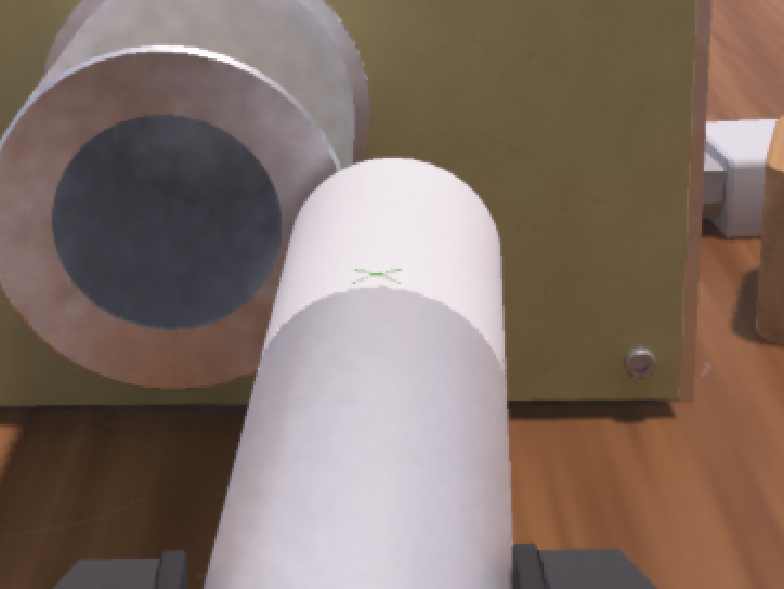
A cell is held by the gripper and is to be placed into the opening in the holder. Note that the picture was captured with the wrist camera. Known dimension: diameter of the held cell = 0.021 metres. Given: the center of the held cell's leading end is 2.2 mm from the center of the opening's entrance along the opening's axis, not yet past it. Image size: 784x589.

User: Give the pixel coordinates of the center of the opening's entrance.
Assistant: [167, 224]
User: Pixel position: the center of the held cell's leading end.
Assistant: [395, 253]
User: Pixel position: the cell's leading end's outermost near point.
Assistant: [411, 158]
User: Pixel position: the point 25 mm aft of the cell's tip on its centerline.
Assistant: [381, 383]
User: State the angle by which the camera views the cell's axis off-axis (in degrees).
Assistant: 26
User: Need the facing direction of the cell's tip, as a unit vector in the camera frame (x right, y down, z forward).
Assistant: [0.06, -0.33, 0.94]
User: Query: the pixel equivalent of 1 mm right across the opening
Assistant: 10.0
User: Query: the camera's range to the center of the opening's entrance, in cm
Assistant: 16.1 cm
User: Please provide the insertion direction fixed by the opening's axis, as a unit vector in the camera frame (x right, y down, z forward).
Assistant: [0.00, -0.26, 0.96]
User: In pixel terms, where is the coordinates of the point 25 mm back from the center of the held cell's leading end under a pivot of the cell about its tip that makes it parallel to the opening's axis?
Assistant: [400, 365]
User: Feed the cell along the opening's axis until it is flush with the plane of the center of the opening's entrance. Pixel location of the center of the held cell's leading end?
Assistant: [394, 245]
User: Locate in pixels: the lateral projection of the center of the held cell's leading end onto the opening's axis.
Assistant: [164, 232]
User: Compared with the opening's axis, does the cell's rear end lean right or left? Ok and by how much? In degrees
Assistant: 3° left
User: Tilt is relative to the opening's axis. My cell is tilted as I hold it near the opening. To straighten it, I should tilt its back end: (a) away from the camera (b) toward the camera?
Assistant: b
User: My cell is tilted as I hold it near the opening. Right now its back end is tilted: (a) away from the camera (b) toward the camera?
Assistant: a
